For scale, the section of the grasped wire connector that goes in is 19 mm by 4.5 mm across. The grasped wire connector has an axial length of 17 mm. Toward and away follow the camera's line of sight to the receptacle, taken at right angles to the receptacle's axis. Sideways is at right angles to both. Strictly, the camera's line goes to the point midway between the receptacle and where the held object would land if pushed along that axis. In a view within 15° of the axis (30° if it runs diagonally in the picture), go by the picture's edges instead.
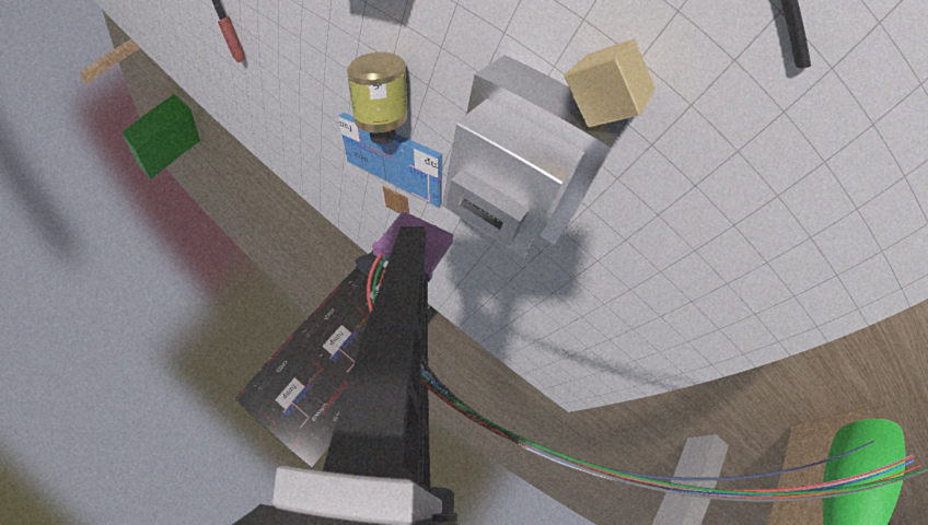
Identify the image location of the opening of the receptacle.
[480, 213]
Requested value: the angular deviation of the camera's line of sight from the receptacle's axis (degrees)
52.7 degrees
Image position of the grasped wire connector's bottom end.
[427, 225]
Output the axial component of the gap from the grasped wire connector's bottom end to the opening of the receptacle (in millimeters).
28 mm
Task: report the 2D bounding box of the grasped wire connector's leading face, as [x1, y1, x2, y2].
[403, 210, 454, 242]
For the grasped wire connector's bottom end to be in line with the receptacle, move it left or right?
right
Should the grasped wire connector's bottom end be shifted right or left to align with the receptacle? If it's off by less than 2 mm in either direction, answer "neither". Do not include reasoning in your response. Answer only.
right
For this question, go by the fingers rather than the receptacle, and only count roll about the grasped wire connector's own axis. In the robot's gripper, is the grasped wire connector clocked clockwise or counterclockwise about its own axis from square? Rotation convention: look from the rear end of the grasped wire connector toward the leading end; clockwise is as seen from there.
clockwise
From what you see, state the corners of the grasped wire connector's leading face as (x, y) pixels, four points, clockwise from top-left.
[403, 210], [454, 233], [453, 242], [403, 218]
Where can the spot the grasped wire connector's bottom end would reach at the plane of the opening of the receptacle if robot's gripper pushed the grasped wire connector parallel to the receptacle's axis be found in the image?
[473, 179]
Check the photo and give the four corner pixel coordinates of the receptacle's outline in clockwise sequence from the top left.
[461, 196], [503, 222], [500, 230], [459, 204]
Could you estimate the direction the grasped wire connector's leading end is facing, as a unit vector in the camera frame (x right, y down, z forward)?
[0.45, -0.72, 0.52]
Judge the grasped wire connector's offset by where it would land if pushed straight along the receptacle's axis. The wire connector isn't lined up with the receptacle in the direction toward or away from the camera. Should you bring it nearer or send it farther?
Farther
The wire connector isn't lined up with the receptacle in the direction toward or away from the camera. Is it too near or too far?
Too near
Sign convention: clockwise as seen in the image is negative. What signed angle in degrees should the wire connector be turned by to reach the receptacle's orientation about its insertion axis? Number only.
-3.5
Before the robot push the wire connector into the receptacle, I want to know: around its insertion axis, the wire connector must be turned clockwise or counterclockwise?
Clockwise
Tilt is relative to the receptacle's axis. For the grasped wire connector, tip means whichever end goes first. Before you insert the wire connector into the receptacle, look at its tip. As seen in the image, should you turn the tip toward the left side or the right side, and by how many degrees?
The right side, 6.3 degrees
